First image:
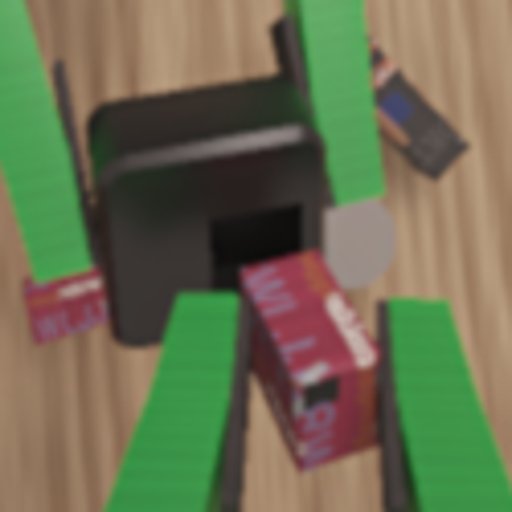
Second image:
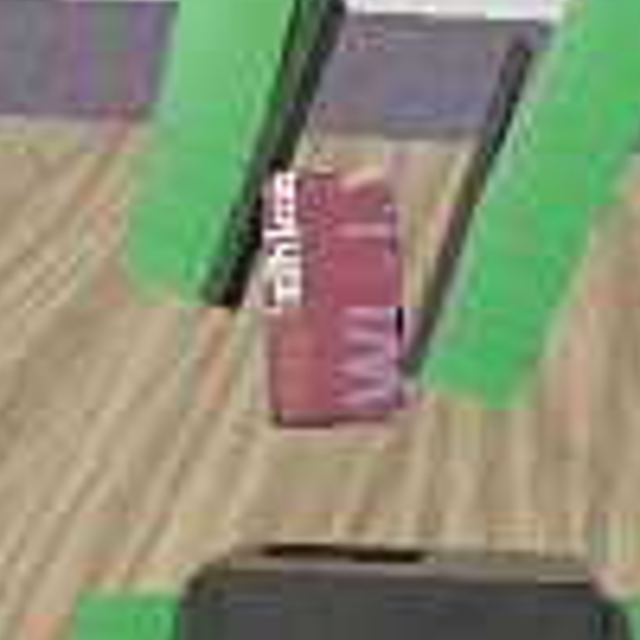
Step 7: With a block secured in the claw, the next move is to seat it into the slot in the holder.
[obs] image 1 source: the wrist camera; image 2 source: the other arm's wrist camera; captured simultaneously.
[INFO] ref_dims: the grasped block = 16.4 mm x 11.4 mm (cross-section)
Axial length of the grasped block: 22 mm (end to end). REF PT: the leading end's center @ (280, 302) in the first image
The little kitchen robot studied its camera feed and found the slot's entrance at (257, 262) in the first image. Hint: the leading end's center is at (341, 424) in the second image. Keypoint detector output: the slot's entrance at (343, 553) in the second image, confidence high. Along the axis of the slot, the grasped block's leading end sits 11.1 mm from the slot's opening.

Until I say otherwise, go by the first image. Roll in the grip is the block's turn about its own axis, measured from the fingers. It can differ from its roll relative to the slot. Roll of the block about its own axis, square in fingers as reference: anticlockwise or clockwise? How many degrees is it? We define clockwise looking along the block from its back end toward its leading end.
1 degree anticlockwise
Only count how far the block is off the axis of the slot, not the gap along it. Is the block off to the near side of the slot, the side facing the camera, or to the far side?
near
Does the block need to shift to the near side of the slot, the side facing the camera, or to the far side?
far
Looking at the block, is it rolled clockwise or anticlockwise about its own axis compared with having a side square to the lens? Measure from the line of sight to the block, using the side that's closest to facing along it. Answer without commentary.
clockwise
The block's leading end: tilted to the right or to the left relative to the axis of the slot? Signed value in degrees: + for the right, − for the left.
-5
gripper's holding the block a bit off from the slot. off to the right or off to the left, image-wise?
to the right
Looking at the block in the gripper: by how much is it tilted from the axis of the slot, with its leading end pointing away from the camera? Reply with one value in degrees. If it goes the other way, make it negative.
1
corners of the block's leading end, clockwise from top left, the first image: (245, 270), (311, 252), (313, 332), (250, 351)
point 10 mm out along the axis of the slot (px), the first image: (275, 308)
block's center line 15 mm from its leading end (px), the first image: (319, 378)
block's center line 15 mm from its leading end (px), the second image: (334, 255)
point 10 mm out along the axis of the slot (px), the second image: (347, 437)
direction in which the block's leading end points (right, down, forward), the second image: [0.04, 0.98, -0.21]
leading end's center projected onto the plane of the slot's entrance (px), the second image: (335, 554)
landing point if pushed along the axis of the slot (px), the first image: (260, 250)
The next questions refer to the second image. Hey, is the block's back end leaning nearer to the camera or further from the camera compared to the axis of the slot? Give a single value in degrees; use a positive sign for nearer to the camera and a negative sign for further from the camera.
2
